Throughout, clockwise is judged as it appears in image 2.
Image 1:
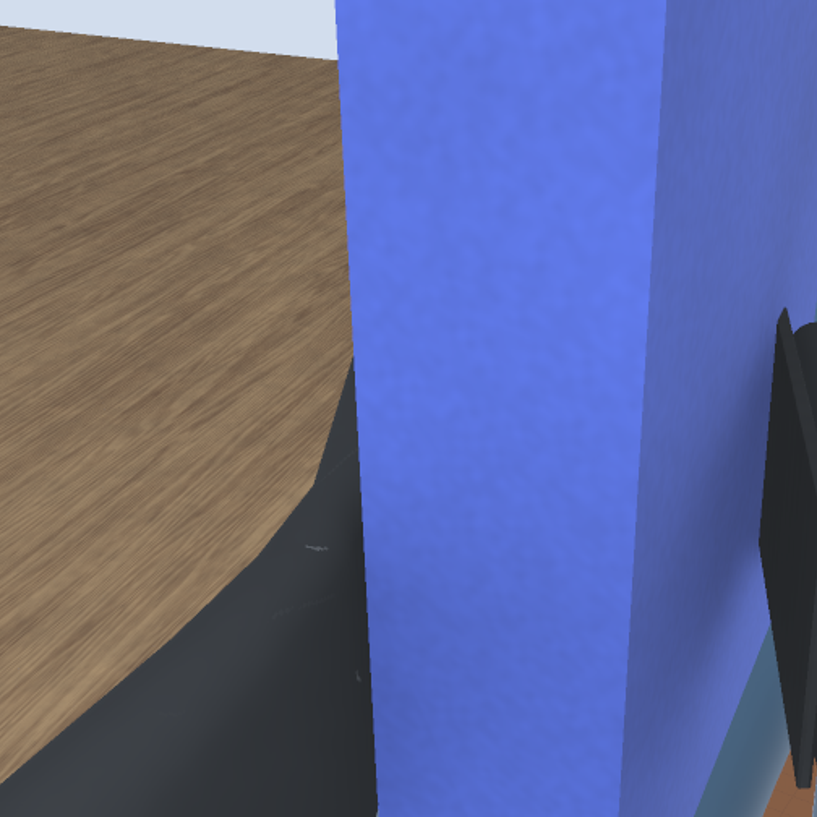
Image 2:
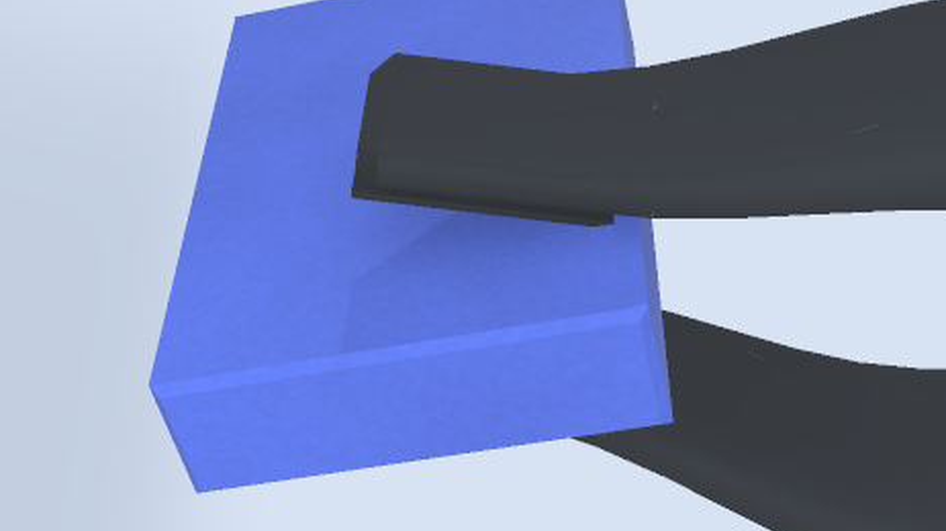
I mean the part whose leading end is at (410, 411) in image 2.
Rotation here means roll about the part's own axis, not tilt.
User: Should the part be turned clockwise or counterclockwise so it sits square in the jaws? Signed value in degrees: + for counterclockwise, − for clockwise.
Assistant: -19

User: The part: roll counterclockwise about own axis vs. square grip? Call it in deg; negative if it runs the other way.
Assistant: 19
